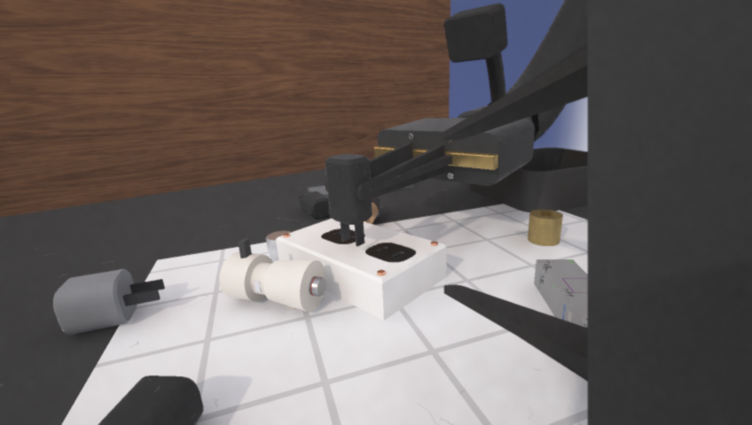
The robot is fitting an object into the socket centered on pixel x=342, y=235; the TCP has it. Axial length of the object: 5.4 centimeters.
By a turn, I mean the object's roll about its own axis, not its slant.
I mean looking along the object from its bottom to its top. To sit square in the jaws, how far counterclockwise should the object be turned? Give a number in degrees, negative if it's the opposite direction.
0
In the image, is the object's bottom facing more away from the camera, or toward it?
Away
